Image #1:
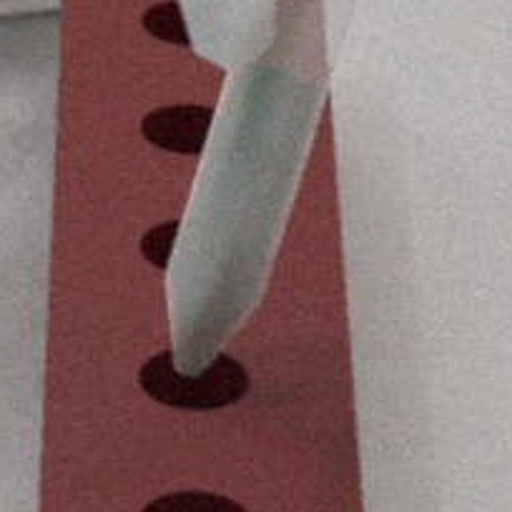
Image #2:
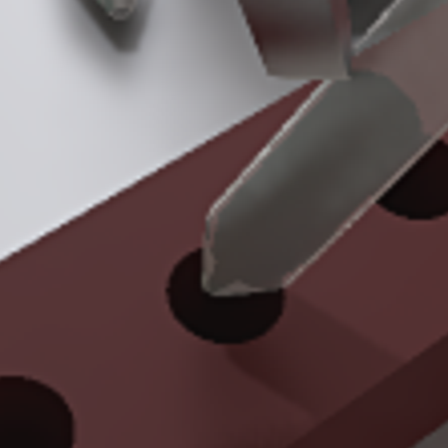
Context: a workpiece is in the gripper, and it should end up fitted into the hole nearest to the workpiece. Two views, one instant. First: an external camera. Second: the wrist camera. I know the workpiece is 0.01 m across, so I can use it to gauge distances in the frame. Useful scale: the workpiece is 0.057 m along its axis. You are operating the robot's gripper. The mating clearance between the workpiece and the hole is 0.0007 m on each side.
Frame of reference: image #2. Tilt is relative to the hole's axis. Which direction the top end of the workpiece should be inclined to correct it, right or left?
It should be inclined to the left.
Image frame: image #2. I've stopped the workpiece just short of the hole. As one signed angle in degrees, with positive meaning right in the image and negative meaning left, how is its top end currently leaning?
20.7°
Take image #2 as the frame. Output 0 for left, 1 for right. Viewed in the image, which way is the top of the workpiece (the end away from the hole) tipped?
1
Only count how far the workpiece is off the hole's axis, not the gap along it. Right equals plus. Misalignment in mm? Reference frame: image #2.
-1.2 mm
